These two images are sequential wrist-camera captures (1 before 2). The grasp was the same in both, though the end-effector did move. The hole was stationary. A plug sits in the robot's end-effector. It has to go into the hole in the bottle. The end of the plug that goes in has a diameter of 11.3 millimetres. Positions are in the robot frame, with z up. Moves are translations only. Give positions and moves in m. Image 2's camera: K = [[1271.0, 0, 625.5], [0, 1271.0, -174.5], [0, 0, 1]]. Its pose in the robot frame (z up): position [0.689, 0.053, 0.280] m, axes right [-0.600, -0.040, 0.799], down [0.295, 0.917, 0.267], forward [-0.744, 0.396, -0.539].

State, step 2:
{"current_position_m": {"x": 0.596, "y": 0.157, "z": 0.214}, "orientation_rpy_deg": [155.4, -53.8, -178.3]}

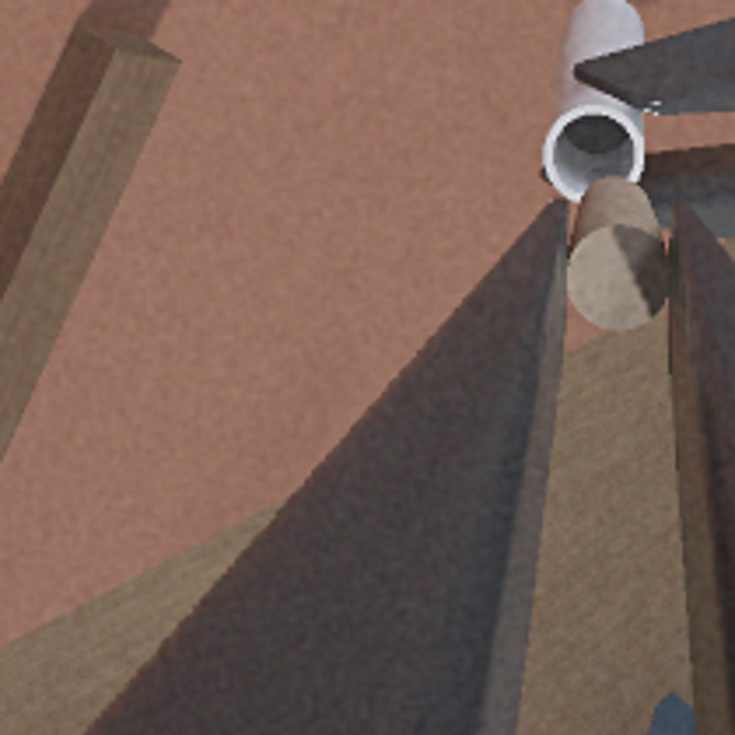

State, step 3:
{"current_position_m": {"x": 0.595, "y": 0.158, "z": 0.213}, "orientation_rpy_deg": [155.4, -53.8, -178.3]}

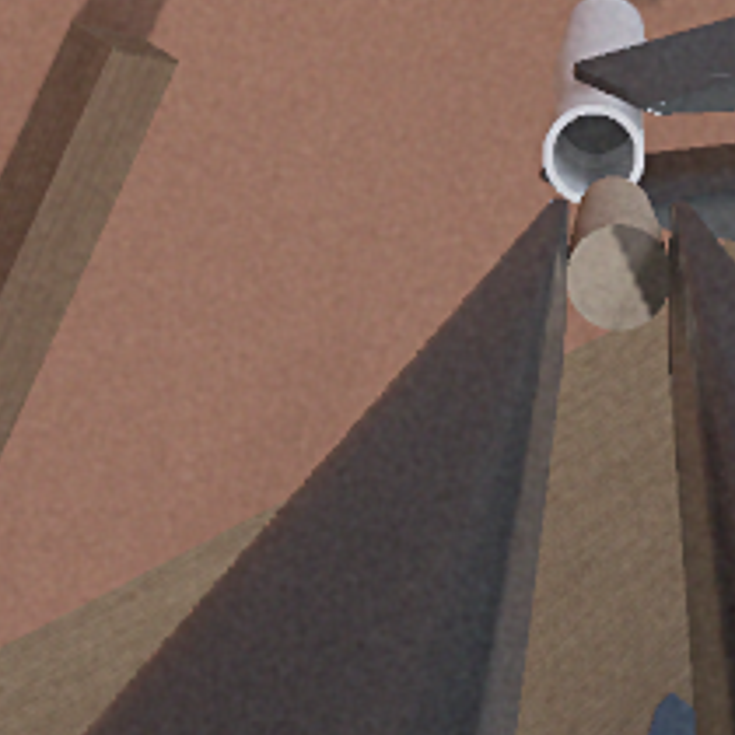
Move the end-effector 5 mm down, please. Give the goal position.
{"x": 0.595, "y": 0.158, "z": 0.208}
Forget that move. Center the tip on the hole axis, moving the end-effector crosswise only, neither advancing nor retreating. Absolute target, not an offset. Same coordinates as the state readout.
{"x": 0.596, "y": 0.155, "z": 0.210}
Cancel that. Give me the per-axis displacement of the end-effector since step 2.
{"x": -0.001, "y": 0.001, "z": -0.001}
